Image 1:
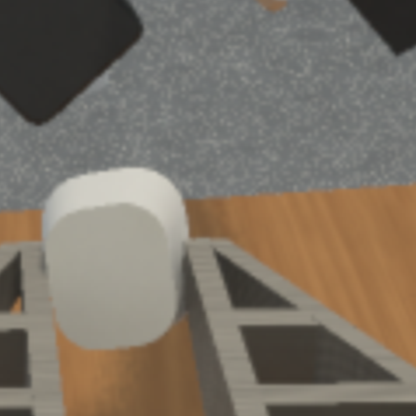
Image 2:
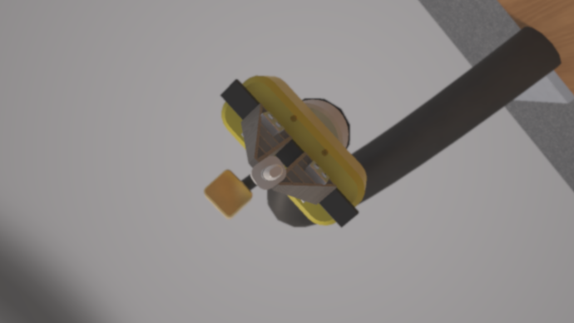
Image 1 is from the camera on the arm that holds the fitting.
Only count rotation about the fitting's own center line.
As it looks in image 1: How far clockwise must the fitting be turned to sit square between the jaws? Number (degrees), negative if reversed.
8
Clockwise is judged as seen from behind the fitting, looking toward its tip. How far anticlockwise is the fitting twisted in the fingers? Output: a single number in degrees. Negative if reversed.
8
